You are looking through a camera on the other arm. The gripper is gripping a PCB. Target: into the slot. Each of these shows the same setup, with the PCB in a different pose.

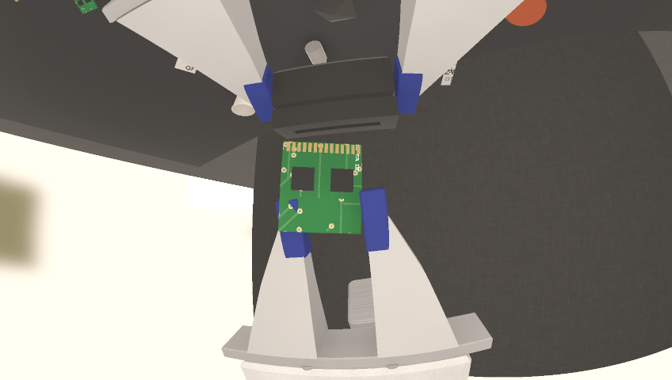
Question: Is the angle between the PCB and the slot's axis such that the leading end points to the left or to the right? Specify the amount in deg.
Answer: right, 5 deg

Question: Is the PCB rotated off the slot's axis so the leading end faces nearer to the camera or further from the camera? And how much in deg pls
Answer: further, 5 deg

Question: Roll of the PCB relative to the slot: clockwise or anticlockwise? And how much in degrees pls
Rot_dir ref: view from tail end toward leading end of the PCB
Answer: clockwise, 15 deg
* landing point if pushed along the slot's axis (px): (322, 132)
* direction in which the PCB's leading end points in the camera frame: [0.03, -0.99, 0.14]

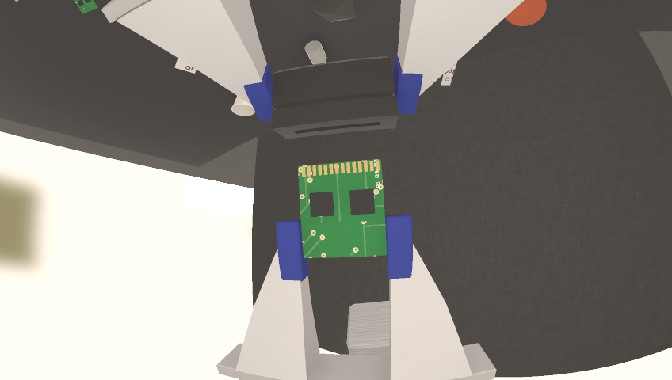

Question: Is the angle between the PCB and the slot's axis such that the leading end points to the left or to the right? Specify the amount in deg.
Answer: 0 deg

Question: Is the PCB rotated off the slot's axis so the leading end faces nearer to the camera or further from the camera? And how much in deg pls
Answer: 0 deg

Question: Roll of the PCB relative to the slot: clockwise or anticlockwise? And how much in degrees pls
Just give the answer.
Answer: 0 deg
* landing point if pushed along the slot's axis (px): (336, 127)
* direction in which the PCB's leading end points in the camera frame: [-0.06, -1.00, 0.05]

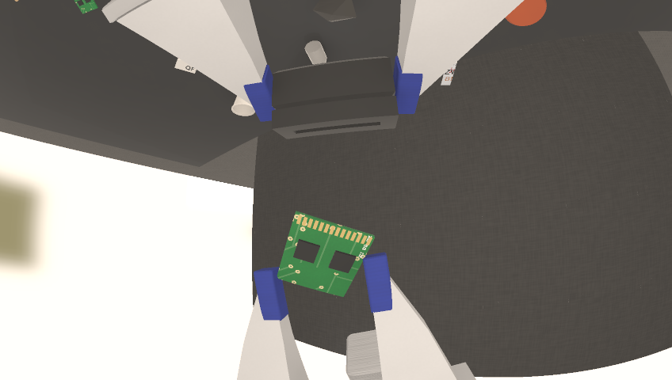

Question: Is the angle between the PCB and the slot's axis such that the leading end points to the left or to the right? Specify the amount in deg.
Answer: right, 22 deg

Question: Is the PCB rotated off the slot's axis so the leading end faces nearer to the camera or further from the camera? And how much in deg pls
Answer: nearer, 27 deg

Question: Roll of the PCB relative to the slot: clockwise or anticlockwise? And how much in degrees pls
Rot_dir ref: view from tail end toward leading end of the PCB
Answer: clockwise, 11 deg
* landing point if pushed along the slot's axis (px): (330, 128)
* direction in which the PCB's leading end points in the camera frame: [0.32, -0.87, -0.38]

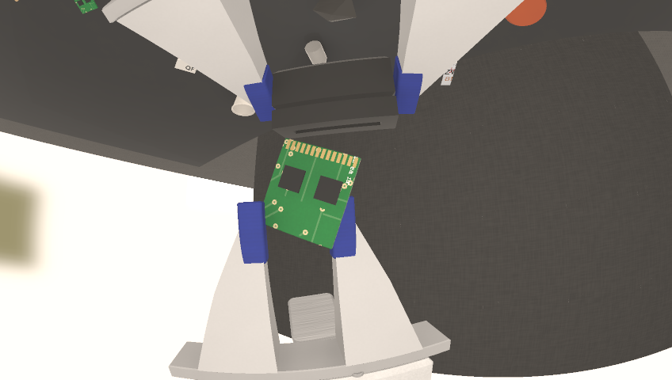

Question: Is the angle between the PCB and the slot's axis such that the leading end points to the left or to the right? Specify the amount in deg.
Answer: right, 21 deg

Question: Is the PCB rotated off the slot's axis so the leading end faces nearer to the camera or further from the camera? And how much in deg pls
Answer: further, 1 deg

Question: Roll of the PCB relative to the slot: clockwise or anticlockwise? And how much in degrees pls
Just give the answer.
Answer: anticlockwise, 1 deg
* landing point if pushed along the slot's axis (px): (321, 130)
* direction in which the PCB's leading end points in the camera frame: [0.31, -0.95, 0.07]

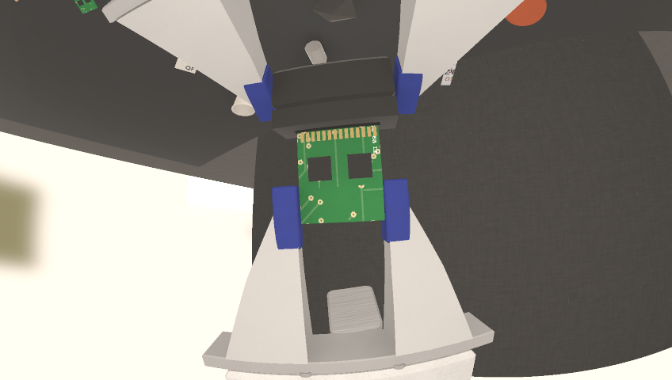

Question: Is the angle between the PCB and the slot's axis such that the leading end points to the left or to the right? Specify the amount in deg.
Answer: 0 deg

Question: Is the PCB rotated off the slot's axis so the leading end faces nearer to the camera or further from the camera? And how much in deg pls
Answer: 0 deg

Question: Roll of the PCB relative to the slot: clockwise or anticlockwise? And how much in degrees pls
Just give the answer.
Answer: 0 deg
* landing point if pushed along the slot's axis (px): (336, 127)
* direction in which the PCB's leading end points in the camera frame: [-0.06, -1.00, 0.05]
